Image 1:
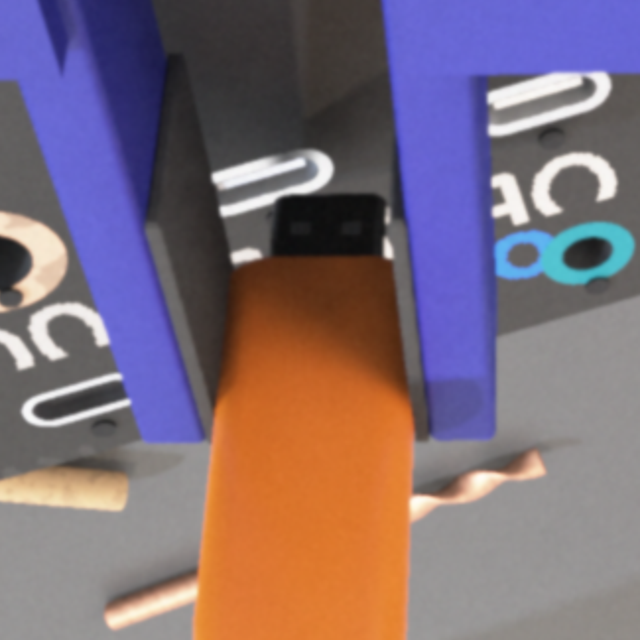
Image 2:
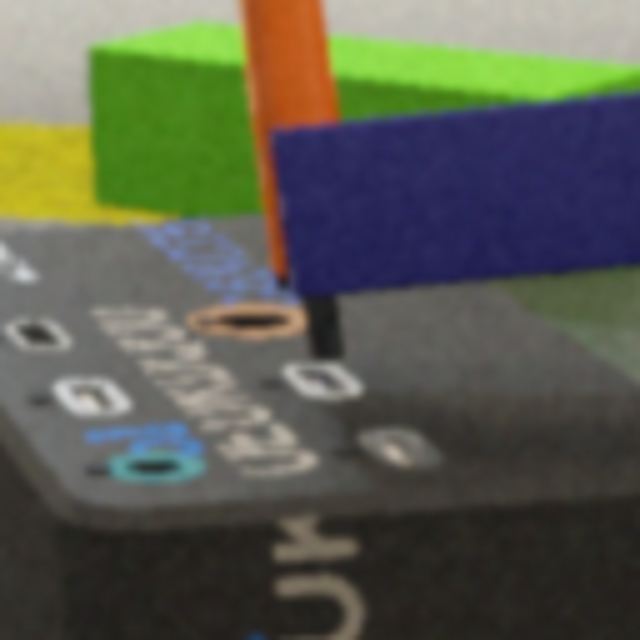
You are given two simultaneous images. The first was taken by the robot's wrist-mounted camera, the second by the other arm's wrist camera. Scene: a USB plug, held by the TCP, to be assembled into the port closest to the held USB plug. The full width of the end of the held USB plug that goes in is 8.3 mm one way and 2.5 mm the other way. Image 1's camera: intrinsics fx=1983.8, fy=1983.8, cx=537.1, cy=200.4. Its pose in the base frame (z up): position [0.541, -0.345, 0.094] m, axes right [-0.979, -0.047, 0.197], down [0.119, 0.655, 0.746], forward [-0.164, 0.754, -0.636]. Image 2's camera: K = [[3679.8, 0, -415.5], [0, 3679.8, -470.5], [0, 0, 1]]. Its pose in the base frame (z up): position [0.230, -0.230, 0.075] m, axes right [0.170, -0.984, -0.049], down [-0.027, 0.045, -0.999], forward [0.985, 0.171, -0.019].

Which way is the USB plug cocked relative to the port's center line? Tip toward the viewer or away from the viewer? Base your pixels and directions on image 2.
Toward
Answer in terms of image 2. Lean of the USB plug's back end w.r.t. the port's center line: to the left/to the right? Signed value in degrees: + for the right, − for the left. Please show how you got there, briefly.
Tip at (327, 358)
20 mm back along its center line: (294, 110)
If it were straight, that would be at (316, 113)
The difference has a component of 22.0 px to the left
At about 12.5 px/mm, that's 22.0 / 12.5 = 1.8 mm
Its back end leans asin(1.8 / 20) = 5° that way, so its tip points to the right
So: -5
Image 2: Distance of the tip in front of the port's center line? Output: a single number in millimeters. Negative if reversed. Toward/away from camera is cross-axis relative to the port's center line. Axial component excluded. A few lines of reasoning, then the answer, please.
Image 2: tip at (327, 358), port at (322, 380)
Image 1: tip at (330, 201), port at (262, 182)
Let g be the gap along the axis, d the offset away from image 2's camera, and s the offset to the right in image 2
s ≈ 0.5 mm
In image 2 it looks 1.7 mm out along the axis: 0.97 g + 0.25 d = 1.7
In image 1 it looks 4.7 mm across the axis (right is positive): -1.0 d + 0.05 s = 4.7
Solving: g = 3.0 mm, d = -4.7 mm
So: 4.7
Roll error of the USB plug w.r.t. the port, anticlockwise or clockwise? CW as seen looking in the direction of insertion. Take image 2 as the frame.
Clockwise
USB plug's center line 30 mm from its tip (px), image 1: (304, 579)
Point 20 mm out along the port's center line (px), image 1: (294, 402)
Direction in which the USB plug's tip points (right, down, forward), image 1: [-0.01, -0.81, 0.59]
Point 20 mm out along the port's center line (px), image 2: (311, 138)
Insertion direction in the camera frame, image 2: [0.05, 1.00, 0.02]
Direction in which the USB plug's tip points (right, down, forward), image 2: [0.10, 0.98, -0.18]
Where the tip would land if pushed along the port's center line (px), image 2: (329, 395)
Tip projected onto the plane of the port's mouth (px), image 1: (325, 171)
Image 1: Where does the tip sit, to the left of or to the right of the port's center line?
Right
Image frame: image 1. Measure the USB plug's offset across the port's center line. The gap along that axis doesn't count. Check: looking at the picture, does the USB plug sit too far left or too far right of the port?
Too far right
